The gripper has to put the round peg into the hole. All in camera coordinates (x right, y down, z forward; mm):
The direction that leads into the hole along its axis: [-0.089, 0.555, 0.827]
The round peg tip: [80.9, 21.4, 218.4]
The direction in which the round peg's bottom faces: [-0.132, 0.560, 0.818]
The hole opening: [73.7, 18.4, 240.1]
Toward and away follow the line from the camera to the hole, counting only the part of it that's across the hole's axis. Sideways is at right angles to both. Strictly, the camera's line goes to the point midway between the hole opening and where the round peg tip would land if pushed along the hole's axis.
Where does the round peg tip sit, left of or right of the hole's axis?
Right
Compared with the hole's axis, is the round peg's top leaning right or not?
Yes
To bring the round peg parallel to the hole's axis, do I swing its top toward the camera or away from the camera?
Toward
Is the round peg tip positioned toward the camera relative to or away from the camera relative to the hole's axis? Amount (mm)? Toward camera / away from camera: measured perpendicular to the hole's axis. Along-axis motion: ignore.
Toward, 7 mm
